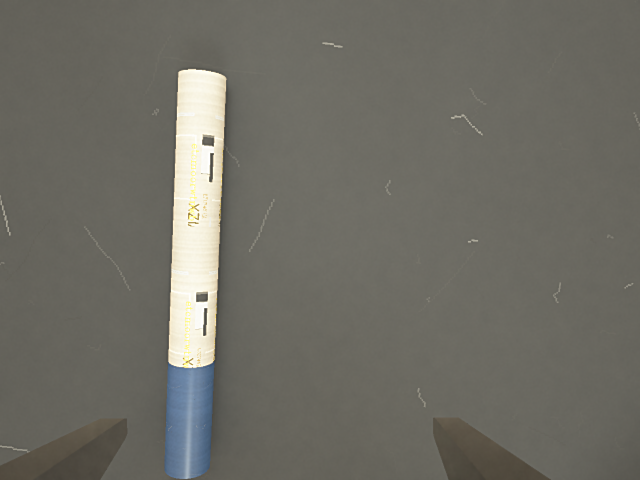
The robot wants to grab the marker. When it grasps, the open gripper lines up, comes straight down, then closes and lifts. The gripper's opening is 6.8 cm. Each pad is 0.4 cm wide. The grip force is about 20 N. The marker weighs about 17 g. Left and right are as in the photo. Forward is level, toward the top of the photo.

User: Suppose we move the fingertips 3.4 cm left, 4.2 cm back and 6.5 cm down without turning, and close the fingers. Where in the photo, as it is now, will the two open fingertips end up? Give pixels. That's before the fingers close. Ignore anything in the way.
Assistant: [111, 455] and [297, 454]

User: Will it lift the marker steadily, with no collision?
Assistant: Yes.

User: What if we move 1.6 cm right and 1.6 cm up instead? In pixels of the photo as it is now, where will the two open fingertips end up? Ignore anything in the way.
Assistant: [176, 465] and [538, 464]

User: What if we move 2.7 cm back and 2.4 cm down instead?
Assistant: [165, 479] and [411, 479]
